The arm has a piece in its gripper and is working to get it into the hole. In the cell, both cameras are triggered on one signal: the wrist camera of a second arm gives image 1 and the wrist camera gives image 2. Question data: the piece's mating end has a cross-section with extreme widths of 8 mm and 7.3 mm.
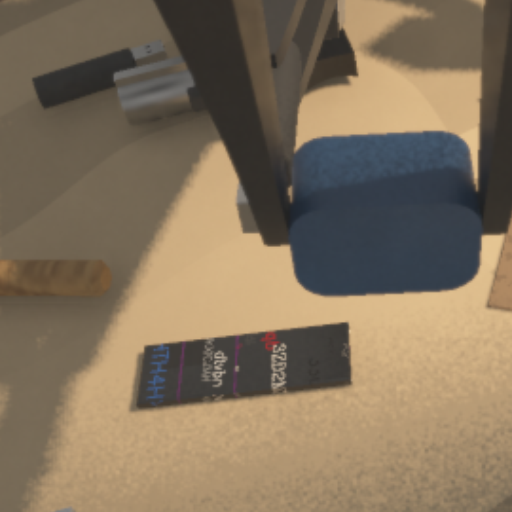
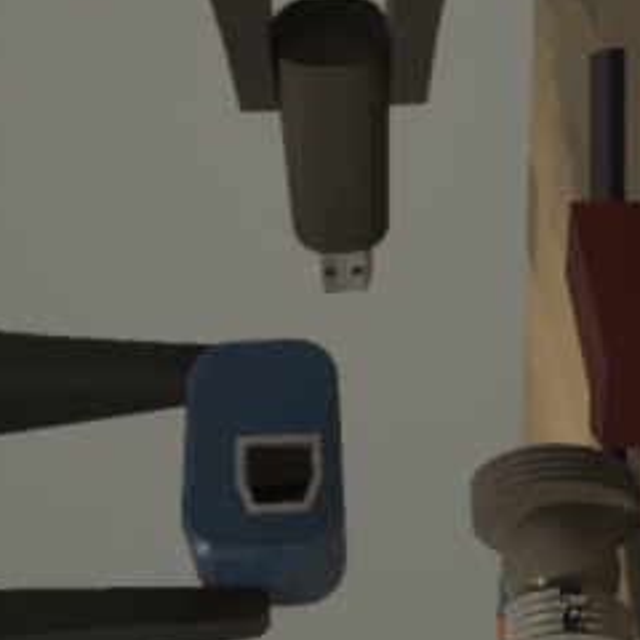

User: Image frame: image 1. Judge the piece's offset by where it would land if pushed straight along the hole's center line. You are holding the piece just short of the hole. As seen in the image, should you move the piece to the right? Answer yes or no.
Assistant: Yes

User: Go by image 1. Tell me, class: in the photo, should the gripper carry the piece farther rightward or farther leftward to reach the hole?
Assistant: It should carry it farther rightward.

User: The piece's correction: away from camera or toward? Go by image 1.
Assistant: Toward the camera.

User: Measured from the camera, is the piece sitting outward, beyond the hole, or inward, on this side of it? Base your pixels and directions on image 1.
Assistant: Outward
